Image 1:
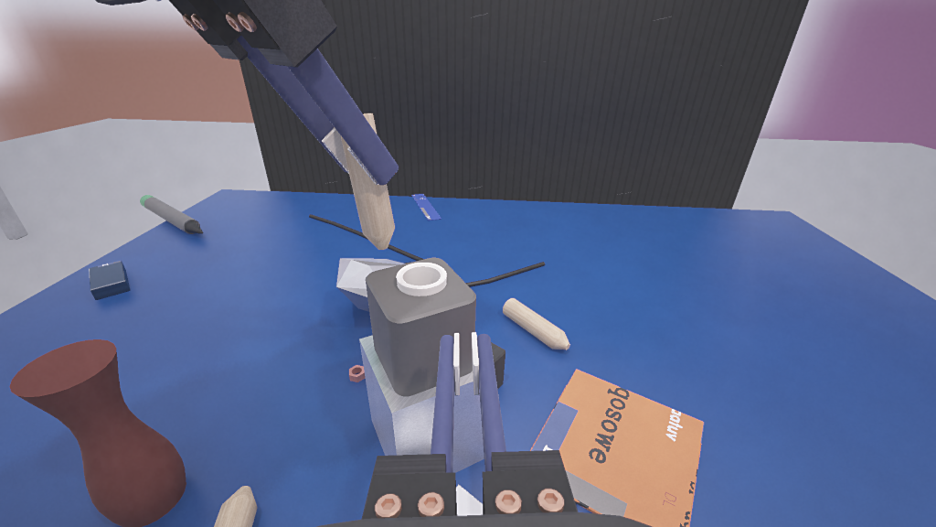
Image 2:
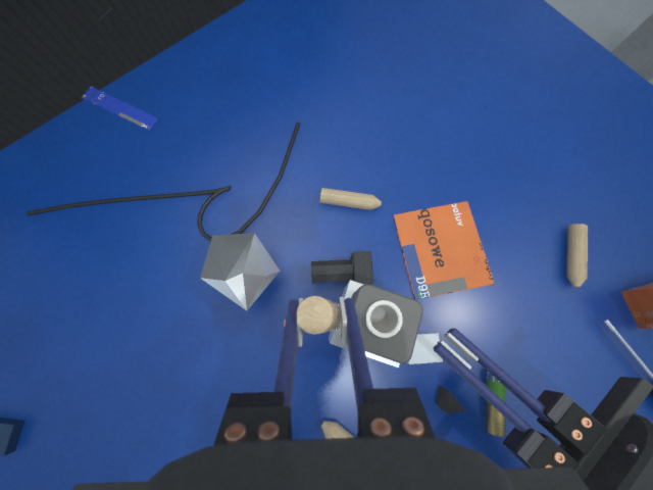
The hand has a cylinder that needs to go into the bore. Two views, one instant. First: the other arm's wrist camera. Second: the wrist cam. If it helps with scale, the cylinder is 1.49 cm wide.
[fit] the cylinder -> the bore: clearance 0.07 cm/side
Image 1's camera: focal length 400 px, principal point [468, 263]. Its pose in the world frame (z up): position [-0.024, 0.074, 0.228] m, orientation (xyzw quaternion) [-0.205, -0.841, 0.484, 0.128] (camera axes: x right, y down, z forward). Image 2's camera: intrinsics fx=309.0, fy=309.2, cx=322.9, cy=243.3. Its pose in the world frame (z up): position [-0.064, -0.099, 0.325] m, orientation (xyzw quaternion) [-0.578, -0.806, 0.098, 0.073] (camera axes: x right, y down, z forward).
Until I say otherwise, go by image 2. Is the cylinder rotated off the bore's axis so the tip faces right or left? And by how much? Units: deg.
10° right

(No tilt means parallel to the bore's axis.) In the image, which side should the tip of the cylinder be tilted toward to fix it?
Left

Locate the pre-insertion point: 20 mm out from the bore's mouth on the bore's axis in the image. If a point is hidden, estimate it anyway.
[391, 318]

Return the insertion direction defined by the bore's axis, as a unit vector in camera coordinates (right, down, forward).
[0.00, 0.24, 0.97]

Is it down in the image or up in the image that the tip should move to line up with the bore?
Down

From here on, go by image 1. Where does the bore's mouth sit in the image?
[421, 274]

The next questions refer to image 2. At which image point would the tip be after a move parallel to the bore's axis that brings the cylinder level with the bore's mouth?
[334, 316]

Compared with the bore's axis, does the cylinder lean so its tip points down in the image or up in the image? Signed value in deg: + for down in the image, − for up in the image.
0

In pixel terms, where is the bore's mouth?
[384, 318]

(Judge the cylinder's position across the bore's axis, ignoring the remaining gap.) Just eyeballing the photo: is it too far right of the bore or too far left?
It's too far left.

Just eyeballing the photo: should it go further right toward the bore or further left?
It should go further right.

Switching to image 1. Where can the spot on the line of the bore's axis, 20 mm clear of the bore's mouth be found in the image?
[419, 232]

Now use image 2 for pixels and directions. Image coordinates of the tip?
[334, 316]

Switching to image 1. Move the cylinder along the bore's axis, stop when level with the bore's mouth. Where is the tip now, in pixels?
[383, 250]

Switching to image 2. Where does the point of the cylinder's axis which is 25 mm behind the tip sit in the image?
[328, 315]

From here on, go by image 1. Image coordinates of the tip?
[382, 248]
